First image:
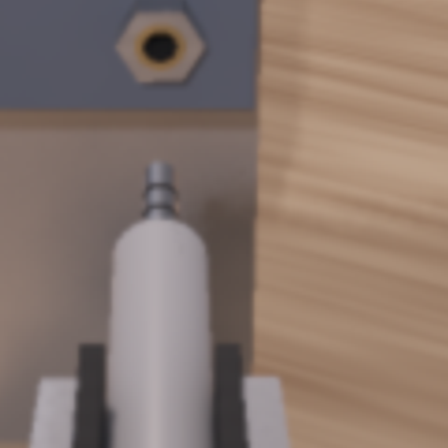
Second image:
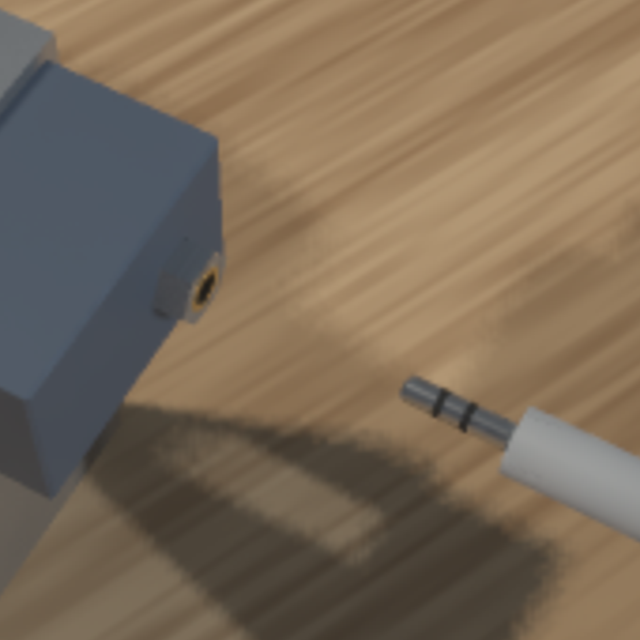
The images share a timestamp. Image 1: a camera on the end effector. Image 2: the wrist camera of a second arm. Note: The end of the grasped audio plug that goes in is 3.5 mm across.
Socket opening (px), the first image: [160, 47]
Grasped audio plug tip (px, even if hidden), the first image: [160, 173]
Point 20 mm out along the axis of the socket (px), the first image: [160, 138]
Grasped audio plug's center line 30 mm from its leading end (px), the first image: [160, 378]
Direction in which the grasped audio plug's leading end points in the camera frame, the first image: [-0.01, -0.34, 0.94]
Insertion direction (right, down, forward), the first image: [-0.01, -0.34, 0.94]
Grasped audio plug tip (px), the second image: [404, 386]
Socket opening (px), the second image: [205, 289]
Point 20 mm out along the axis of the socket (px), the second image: [353, 360]
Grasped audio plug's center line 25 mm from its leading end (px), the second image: [605, 483]
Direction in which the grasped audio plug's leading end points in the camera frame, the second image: [-0.87, -0.42, 0.26]
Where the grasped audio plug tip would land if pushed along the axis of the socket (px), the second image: [205, 289]
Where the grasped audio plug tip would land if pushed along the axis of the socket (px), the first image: [160, 47]
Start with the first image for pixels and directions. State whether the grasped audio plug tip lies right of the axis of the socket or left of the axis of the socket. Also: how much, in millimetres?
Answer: 0.0 mm
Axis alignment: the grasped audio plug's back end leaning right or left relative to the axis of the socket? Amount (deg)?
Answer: 0°
